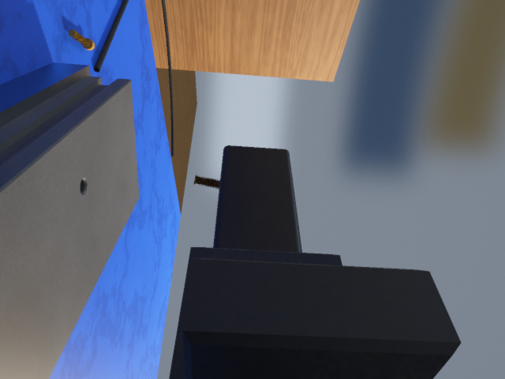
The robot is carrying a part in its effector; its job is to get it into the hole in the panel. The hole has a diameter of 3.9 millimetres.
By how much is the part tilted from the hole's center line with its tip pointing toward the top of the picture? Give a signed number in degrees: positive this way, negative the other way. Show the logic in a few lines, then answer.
Tip at (194, 179)
10 mm back along its center line: (230, 186)
If it were straight, that would be at (231, 181)
The difference has a component of 4.8 px toward the bottom of the picture
At about 3.64 px/mm, that's 4.8 / 3.64 = 1.3 mm
Its rear end leans asin(1.3 / 10) = 7° that way, so its tip points toward the top of the picture
Final answer: 7
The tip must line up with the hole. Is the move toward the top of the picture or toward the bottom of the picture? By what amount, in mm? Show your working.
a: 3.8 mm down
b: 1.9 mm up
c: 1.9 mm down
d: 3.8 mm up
Tip at (194, 179), hole at (83, 186)
Gap along the axis ≈ 30.2 mm
Pushed straight in, it lands at (82, 172)
Its miss has a component of 14.0 px toward the top of the picture
Scale that way ≈ 3.69 px/mm
Offset = 14.0 / 3.69 = 3.8 mm
Final answer: a
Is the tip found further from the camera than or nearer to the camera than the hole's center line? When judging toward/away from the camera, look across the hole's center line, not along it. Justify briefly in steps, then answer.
Tip at (194, 179), hole at (83, 186)
Gap along the axis ≈ 30.2 mm
Pushed straight in, it lands at (82, 172)
Its miss has a component of 2.5 px nearer to the camera
Scale that way ≈ 1.45 px/mm
Offset = 2.5 / 1.45 = 1.7 mm
Final answer: nearer
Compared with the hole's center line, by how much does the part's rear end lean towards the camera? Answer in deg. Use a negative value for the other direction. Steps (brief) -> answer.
If it were straight, the part would be seen about 84° from end-on
It's seen about 89° from end-on
Its rear end leans 89 - 84 = 5° further from the camera, so its tip points nearer to the camera
Final answer: -5
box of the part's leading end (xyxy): [193, 174, 195, 184]
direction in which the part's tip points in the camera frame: [-0.97, -0.20, -0.13]
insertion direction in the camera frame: [-1.00, -0.06, -0.05]
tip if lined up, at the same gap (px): (194, 193)
